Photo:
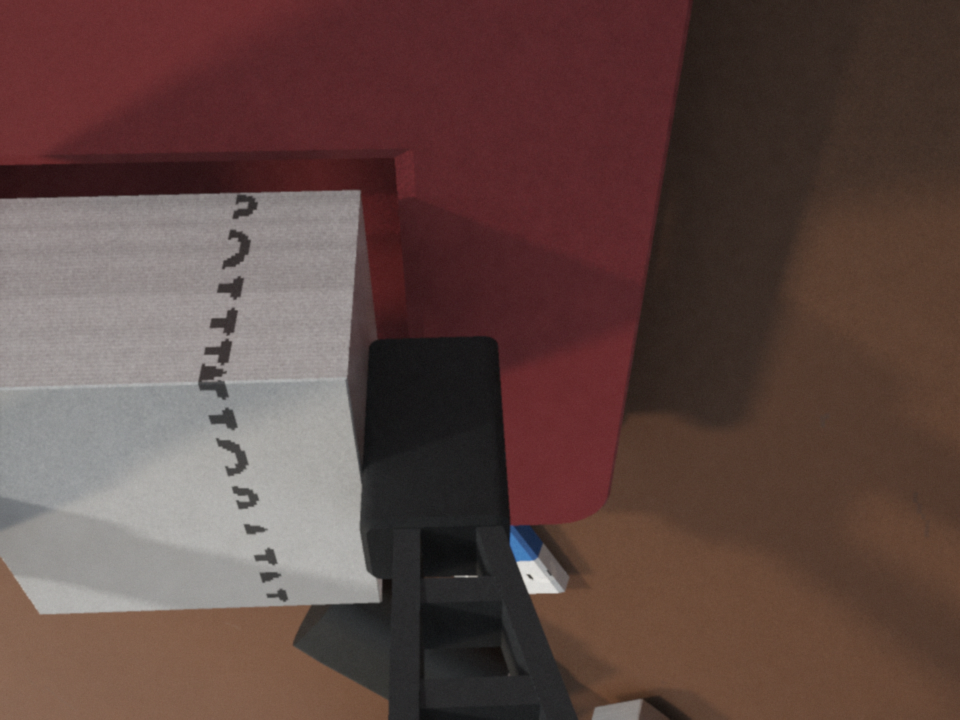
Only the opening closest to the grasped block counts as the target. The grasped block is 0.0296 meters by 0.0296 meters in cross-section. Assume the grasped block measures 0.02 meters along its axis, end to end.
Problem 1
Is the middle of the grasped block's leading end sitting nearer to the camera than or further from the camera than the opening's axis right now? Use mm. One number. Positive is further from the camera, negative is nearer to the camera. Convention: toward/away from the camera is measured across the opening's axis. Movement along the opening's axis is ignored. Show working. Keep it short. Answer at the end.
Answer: Leading end at (210, 325), opening at (207, 333)
Gap along the axis ≈ 1.6 mm
Pushed straight in, it lands at (213, 313)
Its miss has a component of 20.6 px nearer to the camera
Scale that way ≈ 7.47 px/mm
Offset = 20.6 / 7.47 = 2.8 mm
=> -2.8
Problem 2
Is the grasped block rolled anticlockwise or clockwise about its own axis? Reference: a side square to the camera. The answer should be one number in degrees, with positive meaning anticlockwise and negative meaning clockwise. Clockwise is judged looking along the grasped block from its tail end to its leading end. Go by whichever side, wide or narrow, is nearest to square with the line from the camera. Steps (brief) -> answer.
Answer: Across its leading end, its midline runs from (44, 330) to (375, 321)
Square to the camera, that would run from (35, 290) to (370, 358)
So it's rolled about 19° anticlockwise
=> 19
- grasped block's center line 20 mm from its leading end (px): (171, 513)
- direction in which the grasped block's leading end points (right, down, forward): [-0.04, -0.73, 0.68]
